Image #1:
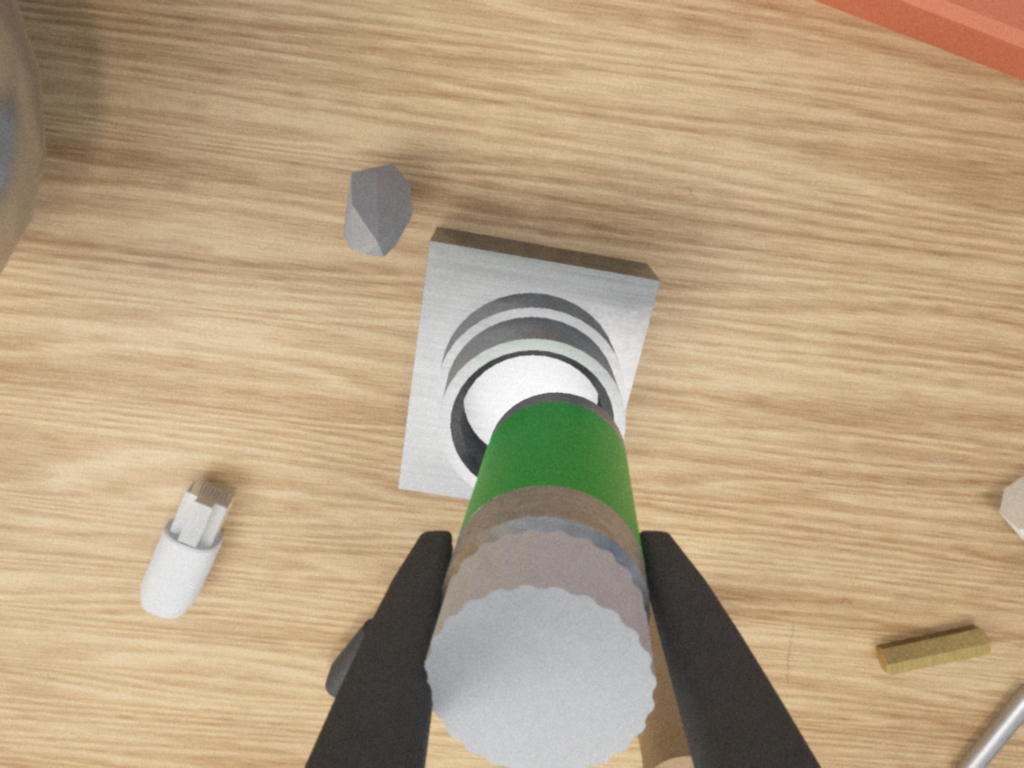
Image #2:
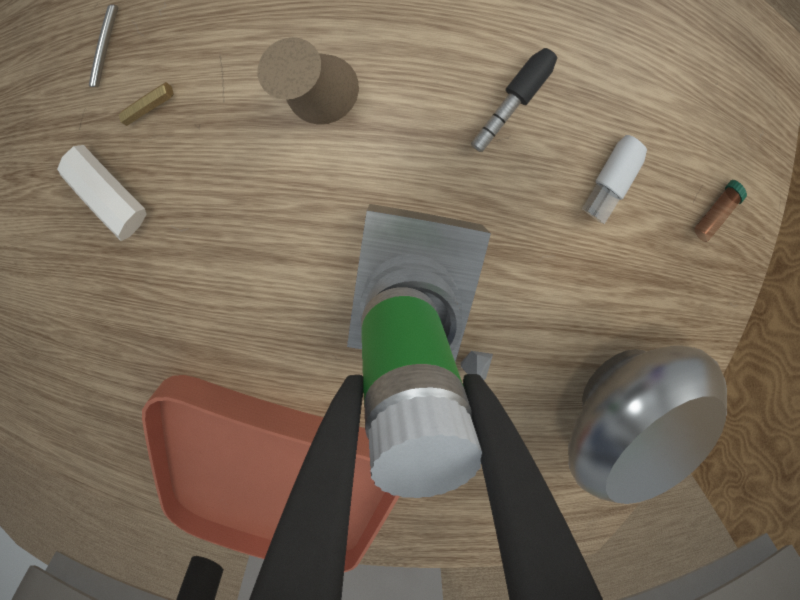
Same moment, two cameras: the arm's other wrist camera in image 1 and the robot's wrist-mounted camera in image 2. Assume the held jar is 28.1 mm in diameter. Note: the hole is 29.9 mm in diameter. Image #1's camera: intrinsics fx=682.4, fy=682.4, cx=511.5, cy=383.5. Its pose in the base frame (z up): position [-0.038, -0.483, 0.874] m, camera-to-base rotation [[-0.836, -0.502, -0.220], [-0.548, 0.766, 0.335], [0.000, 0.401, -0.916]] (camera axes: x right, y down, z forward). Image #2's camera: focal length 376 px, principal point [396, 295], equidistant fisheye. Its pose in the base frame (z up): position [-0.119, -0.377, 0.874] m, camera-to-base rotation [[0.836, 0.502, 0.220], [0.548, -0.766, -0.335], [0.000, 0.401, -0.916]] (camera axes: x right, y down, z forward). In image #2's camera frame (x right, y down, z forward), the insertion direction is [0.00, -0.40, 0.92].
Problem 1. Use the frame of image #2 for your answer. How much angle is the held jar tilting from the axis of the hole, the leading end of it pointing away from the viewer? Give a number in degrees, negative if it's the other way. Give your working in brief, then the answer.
Leading end at [399, 318]
50 mm back along its center line: [418, 420]
If it were straight, that would be at [400, 407]
The difference has a component of 14.7 px away from the viewer
At about 2.83 px/mm, that's 14.7 / 2.83 = 5.2 mm
Its back end leans asin(5.2 / 50) = 6° that way, so its leading end points toward the viewer
=> -6

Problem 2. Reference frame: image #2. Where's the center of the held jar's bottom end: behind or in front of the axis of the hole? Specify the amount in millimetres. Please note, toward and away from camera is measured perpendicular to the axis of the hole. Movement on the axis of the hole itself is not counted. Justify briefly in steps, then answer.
Image #2: leading end at [399, 318], hole at [412, 328]
Image #1: leading end at [556, 452], hole at [532, 426]
Let g be the gap along the axis, d the offset away from image #2's camera, and s the offset to the right in image #2
s ≈ -4.8 mm
In image #2 it looks -4.0 mm out along the axis: 0.48 g + 0.88 d + 0.03 s = -4.0
In image #1 it looks 5.7 mm out along the axis: 0.46 g - 0.89 d - 0.01 s = 5.7
Solving: g = 1.9 mm, d = -5.4 mm
=> 5.4 mm in front

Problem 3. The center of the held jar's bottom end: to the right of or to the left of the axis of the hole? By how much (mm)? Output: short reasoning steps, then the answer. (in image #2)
Leading end at [399, 318], hole at [412, 328]
Gap along the axis ≈ 1.8 mm
Pushed straight in, it lands at [399, 316]
Its miss has a component of 12.7 px to the left
Scale that way ≈ 2.66 px/mm
Offset = 12.7 / 2.66 = 4.8 mm
=> 4.8 mm left

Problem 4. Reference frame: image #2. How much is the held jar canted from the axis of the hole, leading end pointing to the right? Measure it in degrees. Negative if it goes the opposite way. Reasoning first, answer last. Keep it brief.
Leading end at [399, 318]
50 mm back along its center line: [418, 420]
If it were straight, that would be at [400, 407]
The difference has a component of 16.9 px to the right
At about 3.86 px/mm, that's 16.9 / 3.86 = 4.4 mm
Its back end leans asin(4.4 / 50) = 5° that way, so its leading end points to the left
=> -5
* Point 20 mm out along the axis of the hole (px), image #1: [535, 477]
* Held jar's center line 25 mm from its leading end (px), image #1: [552, 511]
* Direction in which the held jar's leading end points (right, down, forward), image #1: [0.09, -0.31, 0.95]
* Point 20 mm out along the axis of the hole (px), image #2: [414, 356]
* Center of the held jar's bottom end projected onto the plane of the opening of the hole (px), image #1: [556, 448]

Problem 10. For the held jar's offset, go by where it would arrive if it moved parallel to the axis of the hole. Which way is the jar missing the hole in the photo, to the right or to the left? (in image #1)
It's missing it to the right.
